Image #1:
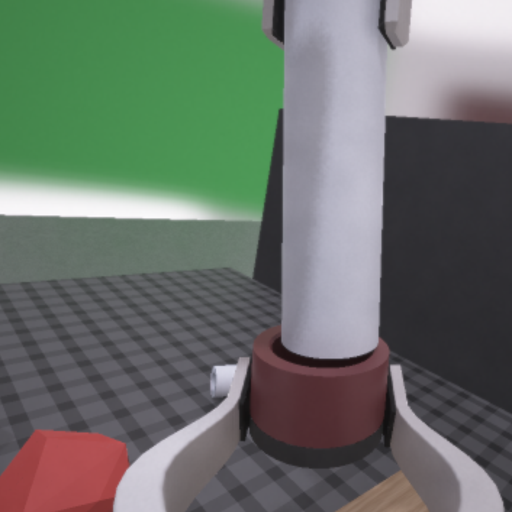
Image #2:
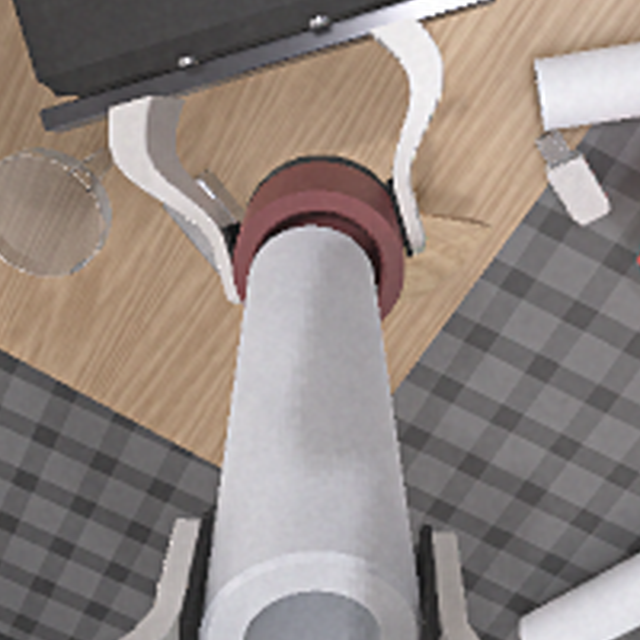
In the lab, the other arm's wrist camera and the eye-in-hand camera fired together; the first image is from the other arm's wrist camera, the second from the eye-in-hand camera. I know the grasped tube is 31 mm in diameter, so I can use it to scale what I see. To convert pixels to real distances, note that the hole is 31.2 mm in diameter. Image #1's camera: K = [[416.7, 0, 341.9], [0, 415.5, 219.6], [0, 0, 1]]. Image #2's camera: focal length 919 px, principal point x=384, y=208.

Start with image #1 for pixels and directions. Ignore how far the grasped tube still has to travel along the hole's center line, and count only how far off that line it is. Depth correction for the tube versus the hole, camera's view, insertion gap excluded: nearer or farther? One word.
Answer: nearer

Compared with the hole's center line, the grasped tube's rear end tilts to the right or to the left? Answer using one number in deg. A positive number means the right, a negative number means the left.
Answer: -3

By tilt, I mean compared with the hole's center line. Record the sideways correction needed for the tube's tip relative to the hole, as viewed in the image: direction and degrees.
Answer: Left, 3°
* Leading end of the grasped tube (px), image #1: x=330, y=338
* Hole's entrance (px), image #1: x=321, y=344
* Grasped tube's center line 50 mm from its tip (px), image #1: x=333, y=183
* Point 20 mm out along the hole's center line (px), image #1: x=326, y=282
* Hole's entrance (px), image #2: x=318, y=271
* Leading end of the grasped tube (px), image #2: x=311, y=283
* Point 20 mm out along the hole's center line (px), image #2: x=315, y=310
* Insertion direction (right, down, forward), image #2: [-0.02, -0.38, 0.92]
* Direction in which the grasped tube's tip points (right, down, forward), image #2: [-0.07, -0.38, 0.92]
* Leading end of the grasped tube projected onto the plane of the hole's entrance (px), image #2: x=311, y=281
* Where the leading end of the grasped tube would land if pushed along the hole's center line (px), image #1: x=329, y=342

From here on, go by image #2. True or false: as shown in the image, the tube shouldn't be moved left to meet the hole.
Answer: True

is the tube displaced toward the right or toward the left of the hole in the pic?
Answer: toward the left
